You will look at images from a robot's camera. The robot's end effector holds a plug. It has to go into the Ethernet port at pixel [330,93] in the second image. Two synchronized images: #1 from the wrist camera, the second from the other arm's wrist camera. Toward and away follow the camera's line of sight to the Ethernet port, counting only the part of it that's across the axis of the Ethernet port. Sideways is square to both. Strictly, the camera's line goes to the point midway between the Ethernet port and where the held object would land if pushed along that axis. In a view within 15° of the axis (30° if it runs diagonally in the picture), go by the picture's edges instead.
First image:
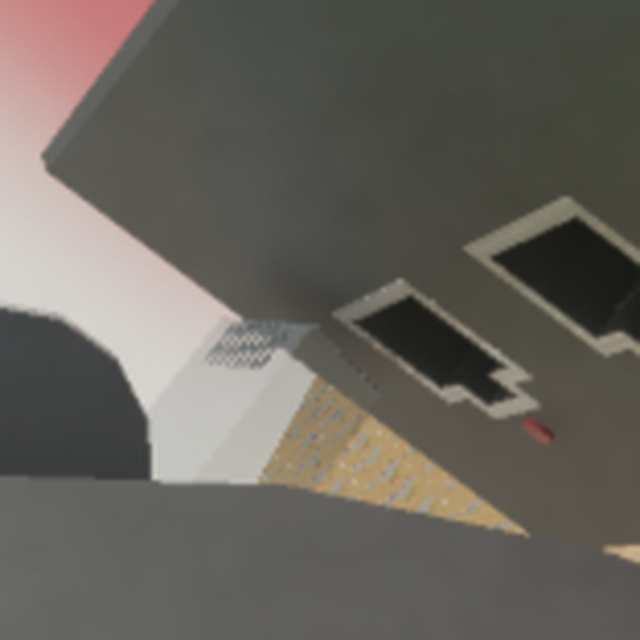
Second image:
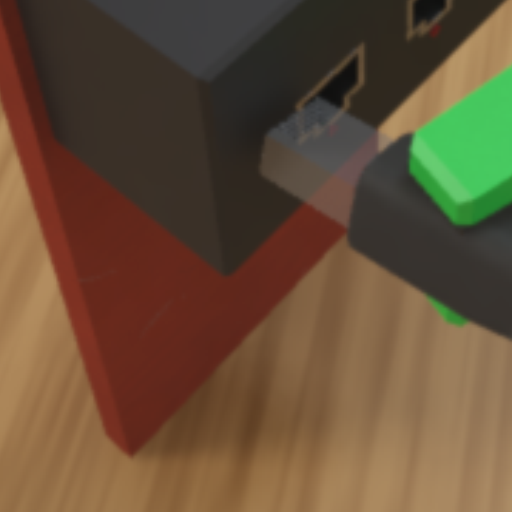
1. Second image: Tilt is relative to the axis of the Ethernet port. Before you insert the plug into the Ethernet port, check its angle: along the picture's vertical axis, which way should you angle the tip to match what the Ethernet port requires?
Up
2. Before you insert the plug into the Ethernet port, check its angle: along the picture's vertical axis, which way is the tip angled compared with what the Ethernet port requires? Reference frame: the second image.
Down
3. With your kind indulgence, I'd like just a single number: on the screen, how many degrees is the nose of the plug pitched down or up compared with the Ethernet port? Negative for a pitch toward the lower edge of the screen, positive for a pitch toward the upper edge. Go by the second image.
-5°
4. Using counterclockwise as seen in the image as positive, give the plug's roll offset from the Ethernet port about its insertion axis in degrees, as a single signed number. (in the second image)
-19
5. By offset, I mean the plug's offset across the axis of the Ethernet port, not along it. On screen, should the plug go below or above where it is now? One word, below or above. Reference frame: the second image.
above
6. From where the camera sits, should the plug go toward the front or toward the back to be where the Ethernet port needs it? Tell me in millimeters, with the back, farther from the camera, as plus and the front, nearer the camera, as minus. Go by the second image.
+9.1 mm
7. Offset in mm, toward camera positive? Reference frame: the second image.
9.1 mm
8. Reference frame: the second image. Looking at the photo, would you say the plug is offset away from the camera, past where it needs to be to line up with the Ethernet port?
No
